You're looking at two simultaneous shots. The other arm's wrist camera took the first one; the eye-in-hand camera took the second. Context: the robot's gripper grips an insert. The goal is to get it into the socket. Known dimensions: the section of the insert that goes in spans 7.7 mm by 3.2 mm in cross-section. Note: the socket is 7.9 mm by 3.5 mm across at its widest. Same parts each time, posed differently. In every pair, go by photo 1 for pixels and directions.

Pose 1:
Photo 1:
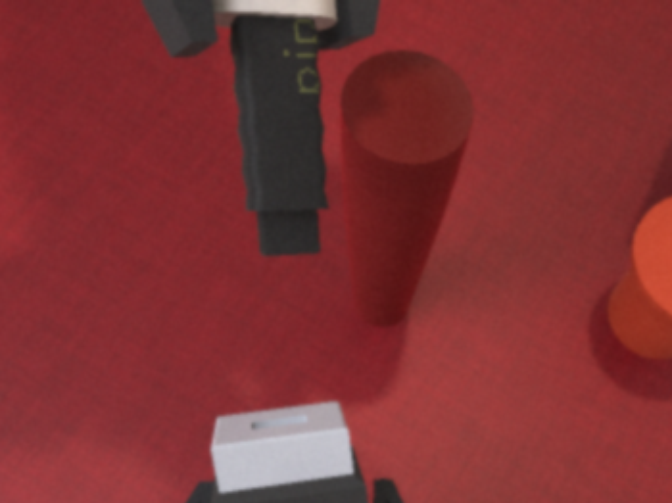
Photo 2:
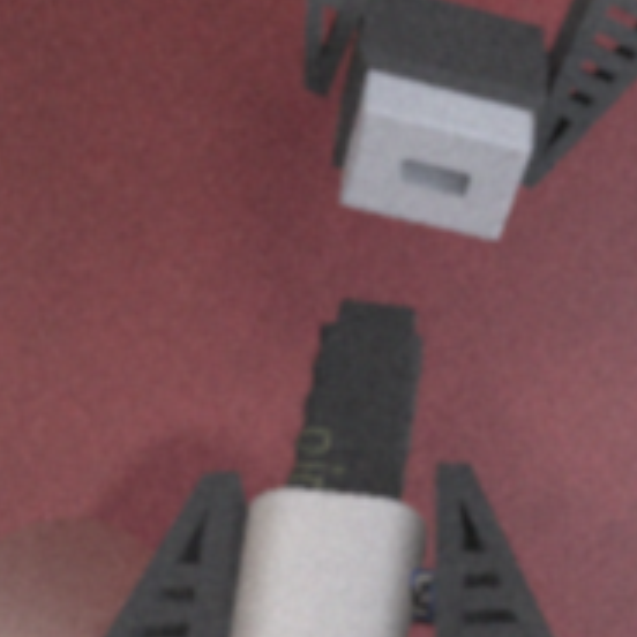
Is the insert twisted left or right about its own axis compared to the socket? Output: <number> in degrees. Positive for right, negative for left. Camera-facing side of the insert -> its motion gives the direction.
10
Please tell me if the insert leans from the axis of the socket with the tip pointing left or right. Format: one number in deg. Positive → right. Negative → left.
-3
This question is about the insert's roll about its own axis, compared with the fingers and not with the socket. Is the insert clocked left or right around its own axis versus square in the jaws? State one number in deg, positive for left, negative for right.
7
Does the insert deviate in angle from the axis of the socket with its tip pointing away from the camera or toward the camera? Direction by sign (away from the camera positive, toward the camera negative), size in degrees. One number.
-1
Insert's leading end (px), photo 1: x=290, y=254
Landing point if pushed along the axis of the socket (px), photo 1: x=312, y=417

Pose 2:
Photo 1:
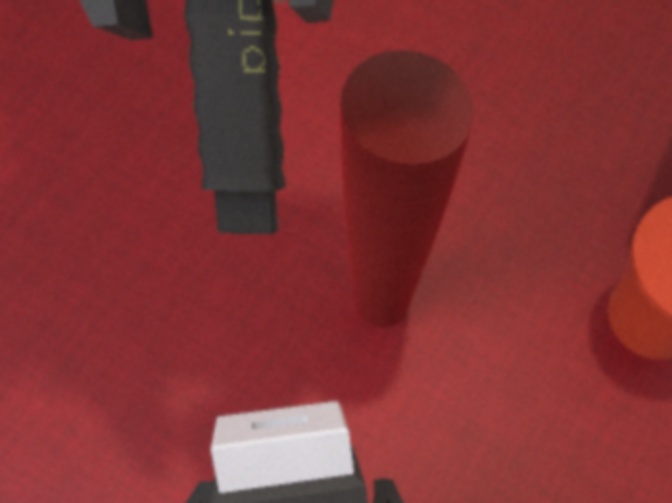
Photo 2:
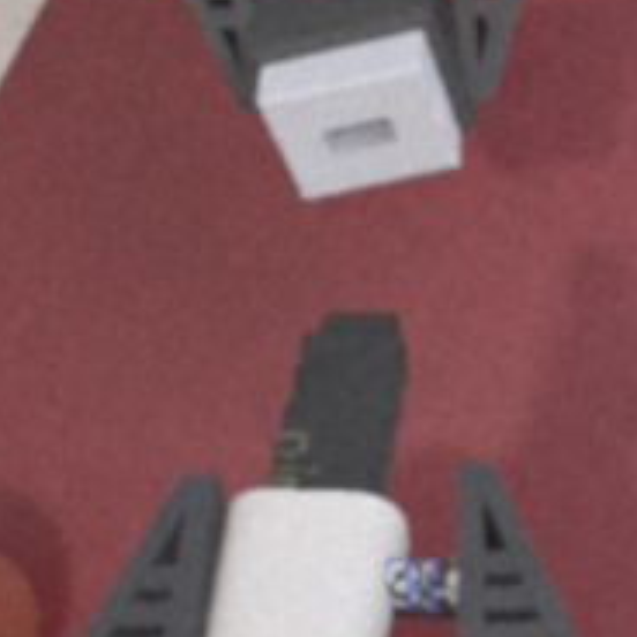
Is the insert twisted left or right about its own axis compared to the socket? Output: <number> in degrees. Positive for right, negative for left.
-13
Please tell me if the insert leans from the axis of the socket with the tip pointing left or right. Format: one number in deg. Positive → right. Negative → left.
-4
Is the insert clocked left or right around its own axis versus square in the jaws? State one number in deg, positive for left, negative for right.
0
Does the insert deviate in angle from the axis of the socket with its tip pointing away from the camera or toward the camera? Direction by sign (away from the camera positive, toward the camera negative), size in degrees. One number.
5
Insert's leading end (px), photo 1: x=248, y=232
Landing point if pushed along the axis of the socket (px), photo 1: x=276, y=415

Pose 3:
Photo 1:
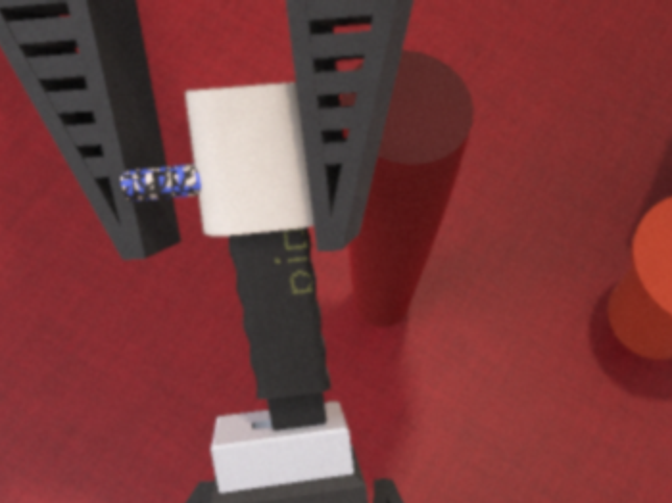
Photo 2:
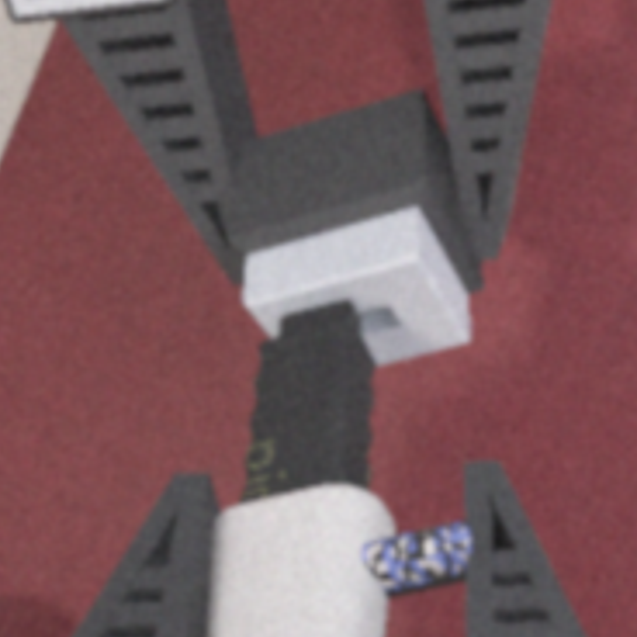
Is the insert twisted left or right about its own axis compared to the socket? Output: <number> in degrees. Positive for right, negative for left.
-3
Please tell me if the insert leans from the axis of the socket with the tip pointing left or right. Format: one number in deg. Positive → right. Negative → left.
1
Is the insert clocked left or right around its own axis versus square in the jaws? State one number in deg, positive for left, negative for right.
-15
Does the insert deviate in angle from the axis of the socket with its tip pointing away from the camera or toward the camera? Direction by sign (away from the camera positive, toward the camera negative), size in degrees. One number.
6
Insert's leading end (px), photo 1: x=299, y=423
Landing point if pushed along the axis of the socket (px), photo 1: x=300, y=425

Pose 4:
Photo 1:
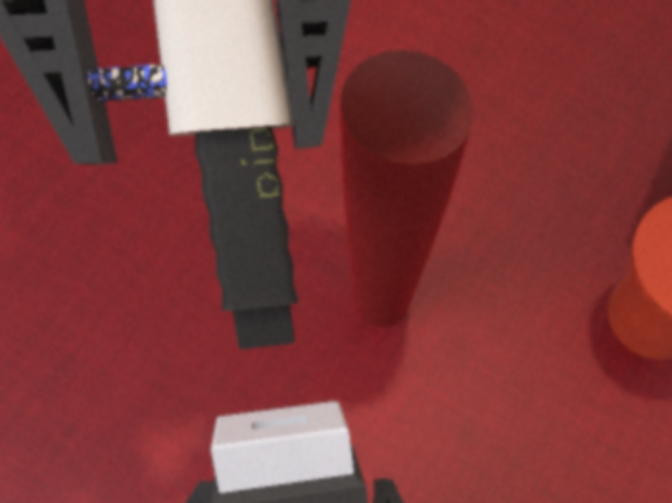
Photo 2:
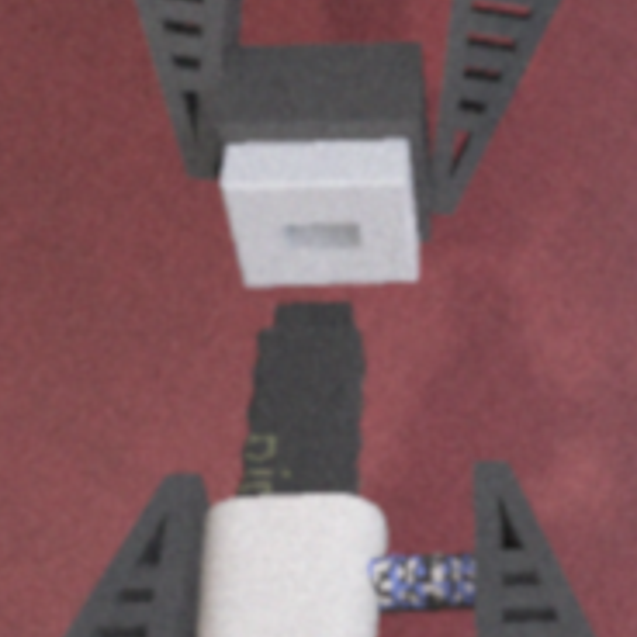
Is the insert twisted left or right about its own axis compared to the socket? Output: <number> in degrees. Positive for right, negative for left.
0
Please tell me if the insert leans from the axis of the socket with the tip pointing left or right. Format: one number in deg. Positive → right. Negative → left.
0
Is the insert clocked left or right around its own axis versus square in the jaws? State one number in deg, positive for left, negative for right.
0
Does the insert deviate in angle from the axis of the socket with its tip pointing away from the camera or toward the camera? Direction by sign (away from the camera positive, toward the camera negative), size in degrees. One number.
0
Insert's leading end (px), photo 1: x=267, y=344
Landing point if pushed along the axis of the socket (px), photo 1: x=279, y=422
